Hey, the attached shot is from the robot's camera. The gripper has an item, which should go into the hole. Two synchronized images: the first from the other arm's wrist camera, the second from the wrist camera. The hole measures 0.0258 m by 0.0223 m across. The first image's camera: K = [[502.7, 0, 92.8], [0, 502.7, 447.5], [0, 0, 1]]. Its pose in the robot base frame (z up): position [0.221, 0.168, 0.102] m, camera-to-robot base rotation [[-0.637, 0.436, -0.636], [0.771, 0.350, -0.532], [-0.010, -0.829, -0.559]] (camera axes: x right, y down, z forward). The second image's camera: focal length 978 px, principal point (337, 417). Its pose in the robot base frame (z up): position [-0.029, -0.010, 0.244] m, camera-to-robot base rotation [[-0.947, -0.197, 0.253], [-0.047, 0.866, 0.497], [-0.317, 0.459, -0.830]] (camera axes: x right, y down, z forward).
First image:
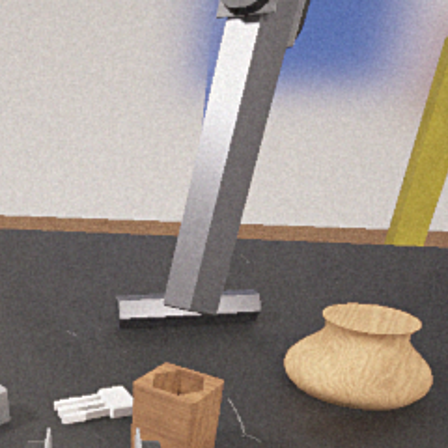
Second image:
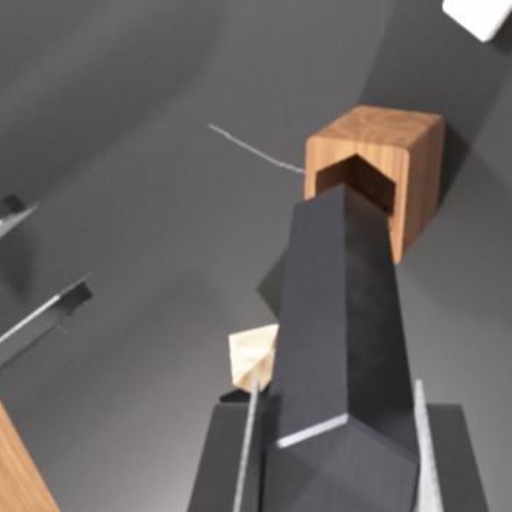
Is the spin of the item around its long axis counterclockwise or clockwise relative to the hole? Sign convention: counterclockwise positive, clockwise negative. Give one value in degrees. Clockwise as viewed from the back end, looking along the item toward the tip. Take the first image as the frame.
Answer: -3

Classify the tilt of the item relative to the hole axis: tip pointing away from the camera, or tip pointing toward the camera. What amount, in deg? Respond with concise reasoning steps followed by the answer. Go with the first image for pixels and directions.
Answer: If it were straight, the item would be seen about 72° from end-on
It's seen about 88° from end-on
Its back end leans 88 - 72 = 16° away from the camera, so its tip points toward the camera
Answer: 16° toward

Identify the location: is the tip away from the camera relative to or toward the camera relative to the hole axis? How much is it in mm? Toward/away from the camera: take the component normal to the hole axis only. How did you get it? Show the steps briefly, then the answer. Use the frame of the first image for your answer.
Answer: The first image: tip at (189, 310), hole at (178, 381)
The second image: tip at (338, 234), hole at (354, 201)
Let g be the gap along the axis, d the offset away from the first image's camera, and s the offset to the right in the first image
s ≈ 1.6 mm
In the first image it looks 29.6 mm out along the axis: 0.9 g + 0.44 d = 29.6
In the second image it looks 8.0 mm out along the axis: 0.4 g - 0.87 d + 0.29 s = 8.0
Solving: g = 30.3 mm, d = 5.3 mm
Answer: 5.3 mm away

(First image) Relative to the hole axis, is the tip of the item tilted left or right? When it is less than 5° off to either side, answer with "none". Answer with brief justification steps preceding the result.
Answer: Tip at (189, 310)
50 mm back along its center line: (221, 178)
If it were straight, that would be at (202, 174)
The difference has a component of 19.9 px right
At about 2.74 px/mm, that's 19.9 / 2.74 = 7.3 mm
Its back end leans asin(7.3 / 50) = 8° that way, so its tip points left
Answer: left
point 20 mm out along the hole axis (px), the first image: (182, 338)
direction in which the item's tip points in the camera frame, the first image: [-0.18, 0.93, 0.32]
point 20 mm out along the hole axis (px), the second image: (329, 223)
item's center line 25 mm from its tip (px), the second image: (338, 272)
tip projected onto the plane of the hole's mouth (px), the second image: (374, 199)
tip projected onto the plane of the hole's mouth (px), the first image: (182, 376)
